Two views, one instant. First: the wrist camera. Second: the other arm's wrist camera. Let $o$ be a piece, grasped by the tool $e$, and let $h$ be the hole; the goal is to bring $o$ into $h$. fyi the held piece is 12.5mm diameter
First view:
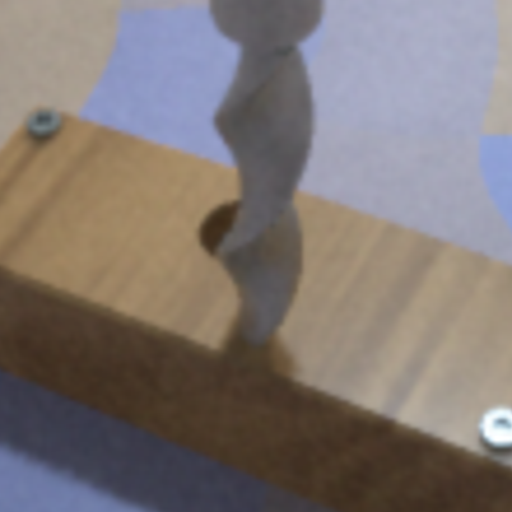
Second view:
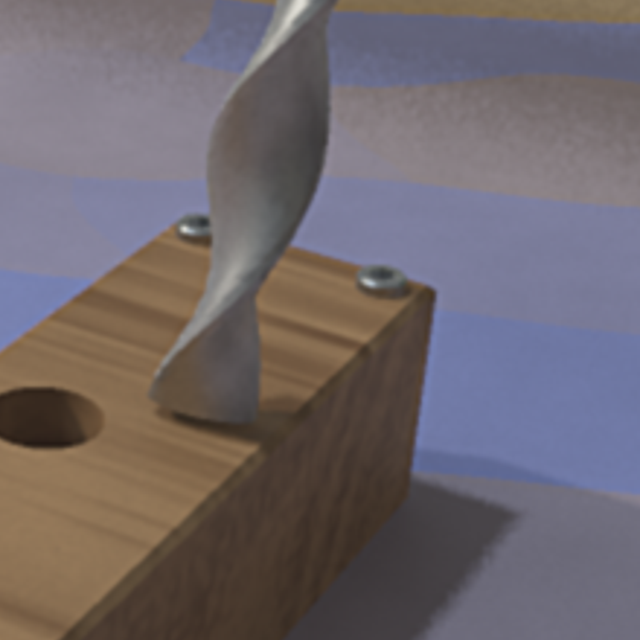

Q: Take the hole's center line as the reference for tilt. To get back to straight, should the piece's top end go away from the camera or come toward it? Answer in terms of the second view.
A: Toward

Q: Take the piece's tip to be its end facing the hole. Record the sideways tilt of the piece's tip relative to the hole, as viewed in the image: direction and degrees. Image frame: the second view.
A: Left, 9°

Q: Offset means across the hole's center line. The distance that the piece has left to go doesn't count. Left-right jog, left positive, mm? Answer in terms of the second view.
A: 17 mm

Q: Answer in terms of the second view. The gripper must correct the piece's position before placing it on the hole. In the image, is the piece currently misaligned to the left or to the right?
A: To the right

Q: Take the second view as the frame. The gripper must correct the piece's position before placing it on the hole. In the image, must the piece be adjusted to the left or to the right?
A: To the left

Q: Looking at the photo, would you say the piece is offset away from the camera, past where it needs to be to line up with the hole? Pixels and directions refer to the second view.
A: Yes

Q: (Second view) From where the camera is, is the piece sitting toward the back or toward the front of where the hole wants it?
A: back

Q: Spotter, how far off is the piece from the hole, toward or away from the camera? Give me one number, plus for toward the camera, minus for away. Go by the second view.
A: -3 mm
